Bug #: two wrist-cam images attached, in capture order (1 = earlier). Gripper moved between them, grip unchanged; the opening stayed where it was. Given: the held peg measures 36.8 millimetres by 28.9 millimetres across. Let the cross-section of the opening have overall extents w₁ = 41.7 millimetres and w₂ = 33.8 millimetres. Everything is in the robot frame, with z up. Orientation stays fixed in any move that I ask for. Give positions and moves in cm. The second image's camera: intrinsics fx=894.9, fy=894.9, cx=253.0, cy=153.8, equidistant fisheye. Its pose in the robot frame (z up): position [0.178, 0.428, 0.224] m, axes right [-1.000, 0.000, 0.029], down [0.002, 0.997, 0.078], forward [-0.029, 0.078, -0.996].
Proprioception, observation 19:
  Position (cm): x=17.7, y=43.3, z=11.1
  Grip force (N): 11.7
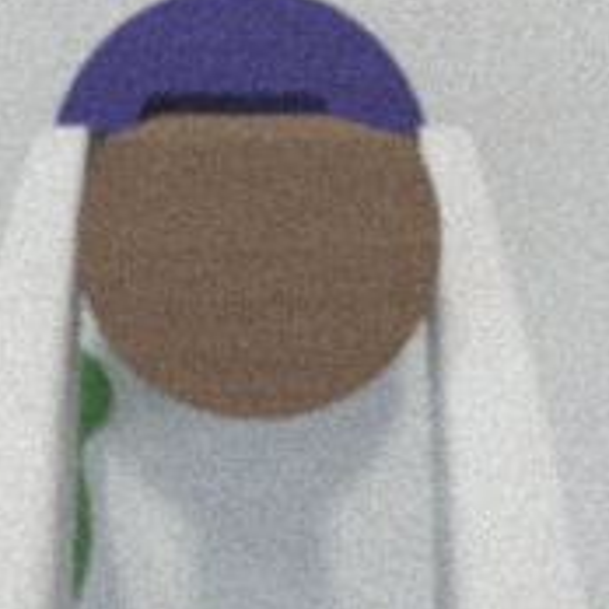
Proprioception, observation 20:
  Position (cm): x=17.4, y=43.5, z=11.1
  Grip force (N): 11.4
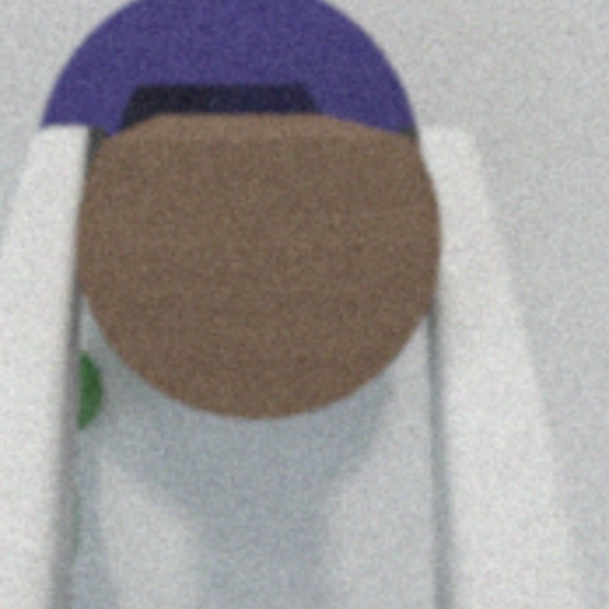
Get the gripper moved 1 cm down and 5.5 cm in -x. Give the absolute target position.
x=11.9, y=43.5, z=10.1
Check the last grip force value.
11.4 N
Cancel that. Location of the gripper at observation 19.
x=17.7, y=43.3, z=11.1
